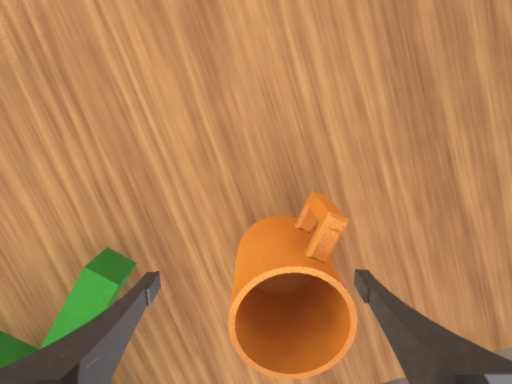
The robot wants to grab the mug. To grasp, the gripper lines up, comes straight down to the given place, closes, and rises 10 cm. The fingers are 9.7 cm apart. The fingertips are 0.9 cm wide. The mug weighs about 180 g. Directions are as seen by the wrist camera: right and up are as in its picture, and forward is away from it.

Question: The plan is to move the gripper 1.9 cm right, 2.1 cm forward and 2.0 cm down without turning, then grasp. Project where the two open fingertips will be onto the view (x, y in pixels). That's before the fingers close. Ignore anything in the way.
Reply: (205, 304) and (376, 302)

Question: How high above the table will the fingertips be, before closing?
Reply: 7.2 cm

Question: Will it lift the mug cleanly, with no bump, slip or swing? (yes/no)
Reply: yes
